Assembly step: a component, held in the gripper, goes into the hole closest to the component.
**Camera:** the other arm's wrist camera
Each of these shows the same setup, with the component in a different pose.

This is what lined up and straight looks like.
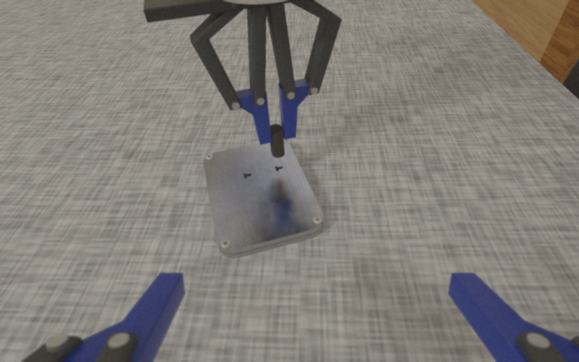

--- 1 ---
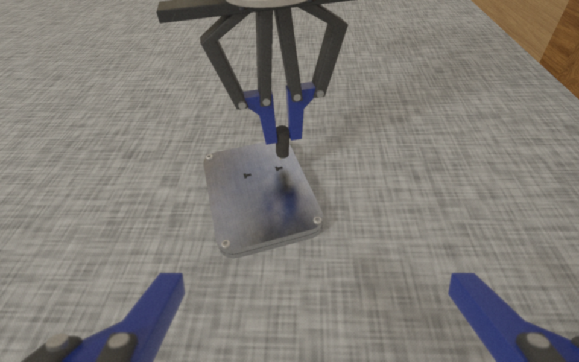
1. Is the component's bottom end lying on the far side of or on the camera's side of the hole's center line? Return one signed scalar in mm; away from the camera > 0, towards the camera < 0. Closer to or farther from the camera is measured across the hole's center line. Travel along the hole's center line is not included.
4

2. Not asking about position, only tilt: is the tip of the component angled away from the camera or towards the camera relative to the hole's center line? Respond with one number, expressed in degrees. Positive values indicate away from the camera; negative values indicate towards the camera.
0.5

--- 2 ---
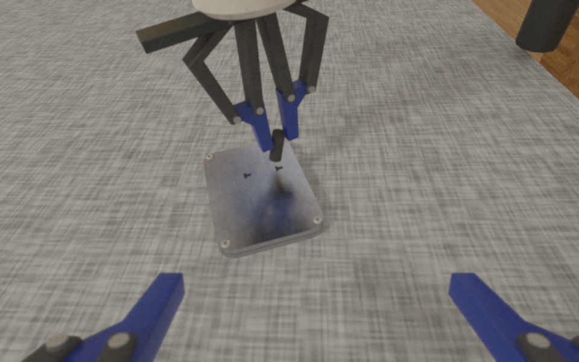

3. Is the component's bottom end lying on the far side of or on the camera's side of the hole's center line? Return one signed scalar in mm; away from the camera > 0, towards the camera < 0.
0

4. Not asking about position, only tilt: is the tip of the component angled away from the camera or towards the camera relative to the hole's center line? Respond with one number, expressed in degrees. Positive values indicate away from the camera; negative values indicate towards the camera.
-2.8

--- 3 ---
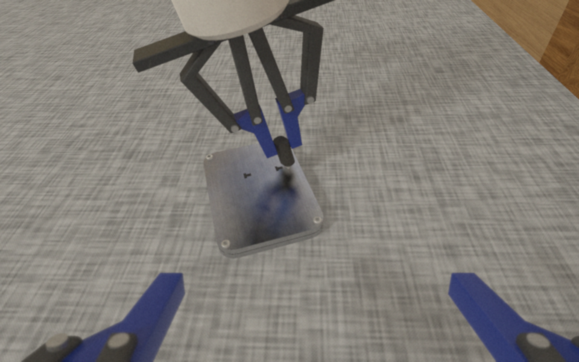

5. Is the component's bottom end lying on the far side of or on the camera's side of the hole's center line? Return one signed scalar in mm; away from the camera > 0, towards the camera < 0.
1

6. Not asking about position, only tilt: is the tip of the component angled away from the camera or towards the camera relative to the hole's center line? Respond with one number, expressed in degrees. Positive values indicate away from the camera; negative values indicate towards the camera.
1.9

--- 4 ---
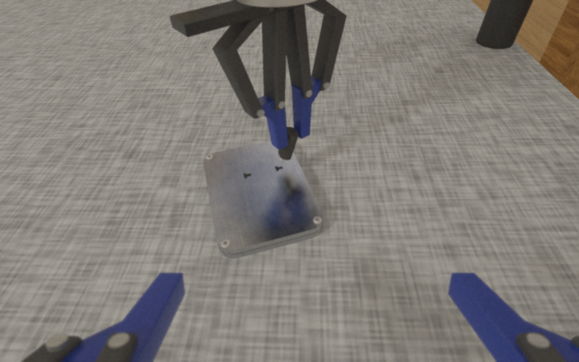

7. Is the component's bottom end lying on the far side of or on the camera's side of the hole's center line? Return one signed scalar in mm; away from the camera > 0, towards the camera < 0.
0

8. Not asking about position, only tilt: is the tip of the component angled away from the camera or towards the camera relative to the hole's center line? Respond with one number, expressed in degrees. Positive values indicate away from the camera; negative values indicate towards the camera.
-4.4

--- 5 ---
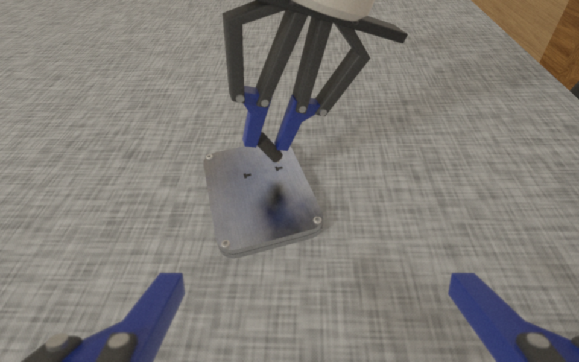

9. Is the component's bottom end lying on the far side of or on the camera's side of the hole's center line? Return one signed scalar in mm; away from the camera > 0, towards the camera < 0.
-4

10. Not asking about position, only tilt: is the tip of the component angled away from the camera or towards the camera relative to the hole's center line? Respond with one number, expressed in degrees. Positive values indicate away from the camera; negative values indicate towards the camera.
6.4

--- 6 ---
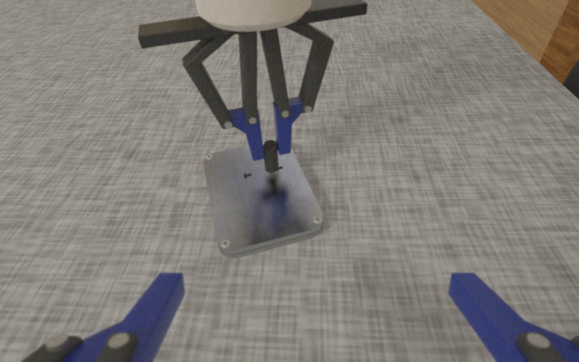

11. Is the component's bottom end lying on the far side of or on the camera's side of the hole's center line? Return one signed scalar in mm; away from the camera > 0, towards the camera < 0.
-4

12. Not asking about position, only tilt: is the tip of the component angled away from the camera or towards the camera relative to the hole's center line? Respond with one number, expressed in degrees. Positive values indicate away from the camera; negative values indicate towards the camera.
0.0

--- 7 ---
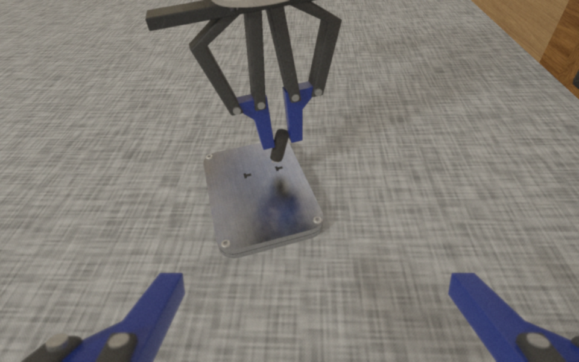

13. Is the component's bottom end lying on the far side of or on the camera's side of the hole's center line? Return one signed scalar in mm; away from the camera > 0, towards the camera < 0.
-2
